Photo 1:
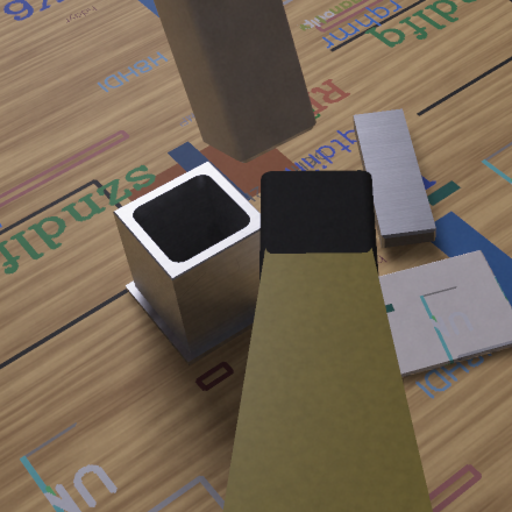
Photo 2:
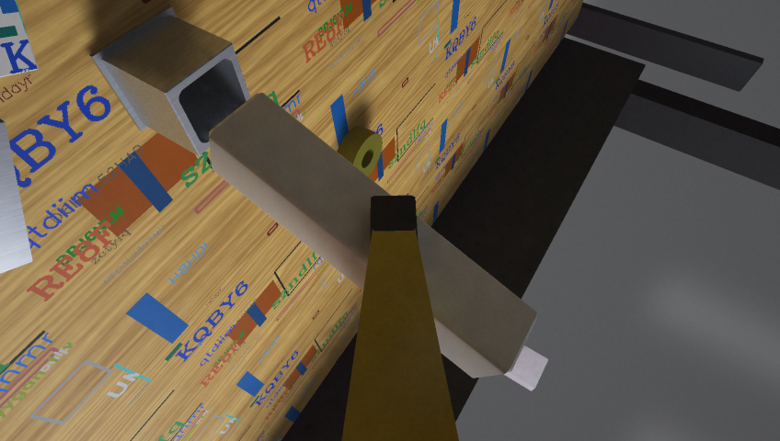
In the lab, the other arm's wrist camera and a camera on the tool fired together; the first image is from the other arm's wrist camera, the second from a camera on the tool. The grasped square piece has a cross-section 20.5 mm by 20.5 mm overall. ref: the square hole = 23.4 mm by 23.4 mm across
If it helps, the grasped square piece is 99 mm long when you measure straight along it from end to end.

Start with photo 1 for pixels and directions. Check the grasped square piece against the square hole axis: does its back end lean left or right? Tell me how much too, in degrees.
left, 9°
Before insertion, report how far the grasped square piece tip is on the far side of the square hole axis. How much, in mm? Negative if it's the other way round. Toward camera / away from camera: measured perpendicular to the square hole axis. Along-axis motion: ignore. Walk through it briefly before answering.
Photo 1: tip at [260, 136], square hole at [191, 217]
Photo 2: tip at [234, 129], square hole at [215, 101]
Let g be the gap along the axis, d the offset away from photo 1's camera, and s the offset to the right in photo 1
s ≈ 19.4 mm
In photo 1 it looks 14.7 mm out along the axis: 0.7 g + 0.72 d - 0.04 s = 14.7
In photo 2 it looks 4.6 mm across the axis (down is positive): 0.85 d + 0.52 s = 4.6
Solving: g = 28.7 mm, d = -6.5 mm
Answer: -6.5
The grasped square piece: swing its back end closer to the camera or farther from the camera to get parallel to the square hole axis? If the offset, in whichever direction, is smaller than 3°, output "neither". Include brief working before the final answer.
If it were straight, the grasped square piece would be seen about 48° from end-on
It's seen about 67° from end-on
Its back end leans 67 - 48 = 19° farther from the camera, so its tip points closer to the camera
Answer: closer
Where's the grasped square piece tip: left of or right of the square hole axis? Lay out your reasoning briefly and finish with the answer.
Tip at [260, 136], square hole at [191, 217]
Gap along the axis ≈ 28.8 mm
Pushed straight in, it lands at [270, 223]
Its miss has a component of 77.8 px right
Scale that way ≈ 4.02 px/mm
Offset = 77.8 / 4.02 = 19.4 mm
Answer: right
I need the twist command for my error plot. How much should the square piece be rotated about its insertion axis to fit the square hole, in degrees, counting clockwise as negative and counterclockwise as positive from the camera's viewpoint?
2°
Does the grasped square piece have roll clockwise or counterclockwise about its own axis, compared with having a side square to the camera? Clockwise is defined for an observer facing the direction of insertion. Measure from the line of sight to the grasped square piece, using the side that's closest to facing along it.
counterclockwise
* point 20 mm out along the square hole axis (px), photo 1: [178, 158]
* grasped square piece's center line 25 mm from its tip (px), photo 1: [226, 31]
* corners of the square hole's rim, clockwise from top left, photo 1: [127, 212], [205, 170], [255, 221], [175, 267]
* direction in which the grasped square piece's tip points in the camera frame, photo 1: [0.26, 0.80, 0.54]
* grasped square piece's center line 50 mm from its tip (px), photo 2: [372, 240]
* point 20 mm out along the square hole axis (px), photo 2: [259, 124]
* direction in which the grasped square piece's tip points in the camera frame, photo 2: [-0.78, -0.63, -0.01]
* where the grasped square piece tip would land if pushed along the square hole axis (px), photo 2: [164, 93]
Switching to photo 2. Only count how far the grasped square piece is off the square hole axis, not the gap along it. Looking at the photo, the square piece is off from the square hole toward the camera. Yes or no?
Yes
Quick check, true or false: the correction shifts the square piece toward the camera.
False
